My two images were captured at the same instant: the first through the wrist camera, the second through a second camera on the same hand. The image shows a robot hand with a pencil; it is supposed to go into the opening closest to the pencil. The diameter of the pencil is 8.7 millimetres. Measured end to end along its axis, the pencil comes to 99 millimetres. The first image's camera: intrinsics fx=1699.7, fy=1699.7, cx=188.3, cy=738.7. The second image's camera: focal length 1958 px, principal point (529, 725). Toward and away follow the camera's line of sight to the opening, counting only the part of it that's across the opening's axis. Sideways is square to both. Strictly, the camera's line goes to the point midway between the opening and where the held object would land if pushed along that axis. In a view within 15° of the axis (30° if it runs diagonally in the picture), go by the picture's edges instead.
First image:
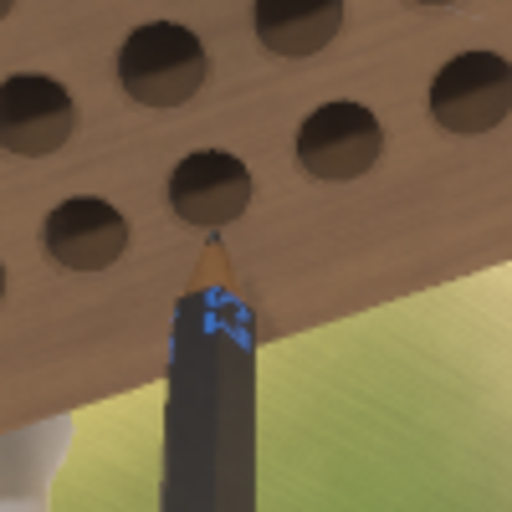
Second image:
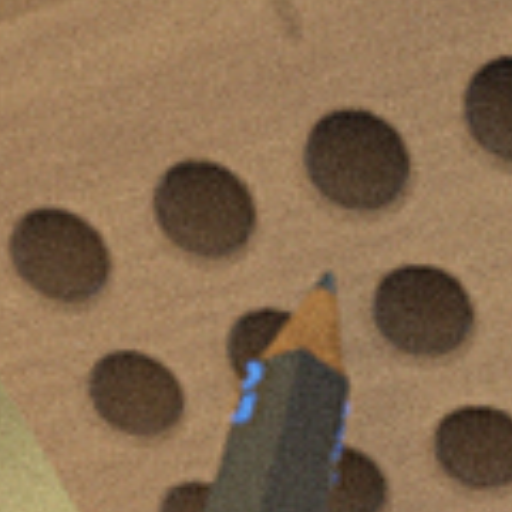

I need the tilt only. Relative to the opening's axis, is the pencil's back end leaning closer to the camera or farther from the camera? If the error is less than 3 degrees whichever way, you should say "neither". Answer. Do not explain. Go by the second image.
neither
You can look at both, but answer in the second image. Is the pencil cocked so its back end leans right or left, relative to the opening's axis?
right
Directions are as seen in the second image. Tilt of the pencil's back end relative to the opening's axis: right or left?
right
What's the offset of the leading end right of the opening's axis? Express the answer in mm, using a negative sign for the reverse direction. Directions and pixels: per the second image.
1.7
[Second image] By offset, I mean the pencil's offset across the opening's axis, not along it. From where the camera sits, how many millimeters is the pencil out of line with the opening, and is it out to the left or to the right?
1.7 mm, to the right
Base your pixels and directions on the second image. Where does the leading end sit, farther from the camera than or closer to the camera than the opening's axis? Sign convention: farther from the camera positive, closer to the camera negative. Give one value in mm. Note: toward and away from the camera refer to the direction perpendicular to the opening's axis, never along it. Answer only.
2.7
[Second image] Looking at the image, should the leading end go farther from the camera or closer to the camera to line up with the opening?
closer
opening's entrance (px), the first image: (211, 193)
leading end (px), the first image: (214, 233)
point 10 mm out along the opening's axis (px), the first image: (215, 239)
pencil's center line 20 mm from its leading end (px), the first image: (211, 333)
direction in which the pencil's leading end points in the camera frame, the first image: [0.02, -0.69, 0.72]
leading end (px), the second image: (328, 275)
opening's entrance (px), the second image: (354, 164)
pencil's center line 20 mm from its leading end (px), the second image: (294, 407)
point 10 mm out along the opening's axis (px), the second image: (332, 215)
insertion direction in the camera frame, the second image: [0.12, -0.63, 0.77]
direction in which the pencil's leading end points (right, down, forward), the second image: [0.05, -0.66, 0.75]
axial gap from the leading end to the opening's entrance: 14.4 mm
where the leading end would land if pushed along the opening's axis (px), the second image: (361, 199)
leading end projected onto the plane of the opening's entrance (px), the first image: (207, 166)
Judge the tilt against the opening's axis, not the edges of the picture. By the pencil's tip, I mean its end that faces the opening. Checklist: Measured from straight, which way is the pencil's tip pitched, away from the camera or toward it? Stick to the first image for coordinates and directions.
The tip is pitched 2° away from the camera.
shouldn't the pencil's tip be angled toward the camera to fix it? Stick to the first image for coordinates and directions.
yes
